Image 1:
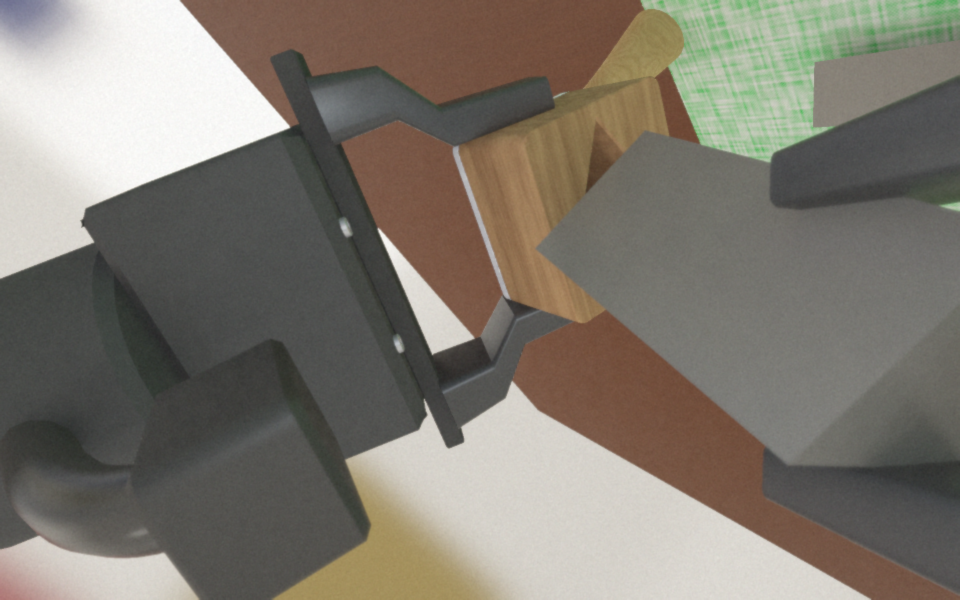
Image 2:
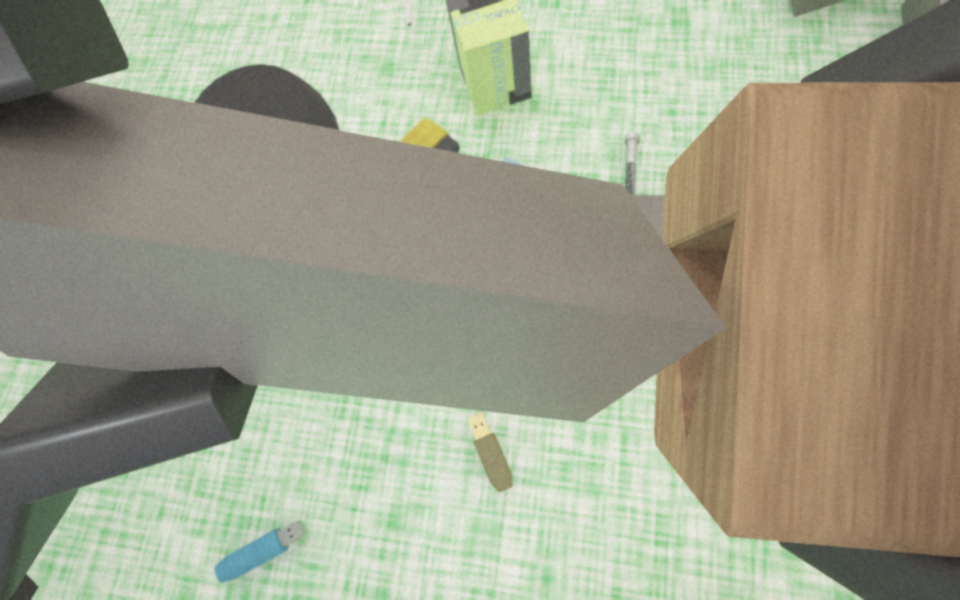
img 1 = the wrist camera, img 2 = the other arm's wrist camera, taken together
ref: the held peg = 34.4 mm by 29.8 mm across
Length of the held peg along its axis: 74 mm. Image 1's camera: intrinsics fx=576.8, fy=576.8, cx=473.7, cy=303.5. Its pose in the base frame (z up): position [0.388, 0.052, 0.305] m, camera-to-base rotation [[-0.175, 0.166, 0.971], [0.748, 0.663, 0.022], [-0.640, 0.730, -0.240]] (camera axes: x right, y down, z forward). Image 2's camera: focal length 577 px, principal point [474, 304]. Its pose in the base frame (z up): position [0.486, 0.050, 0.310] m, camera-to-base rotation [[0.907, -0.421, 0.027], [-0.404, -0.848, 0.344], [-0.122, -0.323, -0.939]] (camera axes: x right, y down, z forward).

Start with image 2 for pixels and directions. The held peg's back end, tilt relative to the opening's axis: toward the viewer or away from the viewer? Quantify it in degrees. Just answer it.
toward, 17°
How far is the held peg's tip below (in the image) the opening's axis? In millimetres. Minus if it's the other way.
0.6
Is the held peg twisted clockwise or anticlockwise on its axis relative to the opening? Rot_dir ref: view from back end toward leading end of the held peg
clockwise
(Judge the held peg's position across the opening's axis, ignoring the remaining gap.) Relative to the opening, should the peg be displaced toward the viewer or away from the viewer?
Away from the viewer
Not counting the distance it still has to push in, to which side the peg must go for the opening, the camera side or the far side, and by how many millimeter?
To the far side, 10.0 mm.
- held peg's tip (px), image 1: [614, 218]
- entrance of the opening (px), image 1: [617, 201]
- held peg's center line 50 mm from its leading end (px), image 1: [778, 309]
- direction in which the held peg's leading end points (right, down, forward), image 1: [-0.28, -0.40, 0.87]
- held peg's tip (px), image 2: [632, 310]
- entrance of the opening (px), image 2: [689, 308]
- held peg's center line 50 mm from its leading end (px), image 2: [213, 246]
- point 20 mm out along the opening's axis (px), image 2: [546, 302]
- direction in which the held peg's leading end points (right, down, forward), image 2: [0.98, 0.14, 0.17]
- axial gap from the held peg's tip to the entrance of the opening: 9.3 mm
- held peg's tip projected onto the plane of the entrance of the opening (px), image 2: [709, 313]
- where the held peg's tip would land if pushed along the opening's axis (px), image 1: [587, 216]
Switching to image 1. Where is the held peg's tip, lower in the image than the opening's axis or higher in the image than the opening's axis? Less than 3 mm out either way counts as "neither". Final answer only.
lower
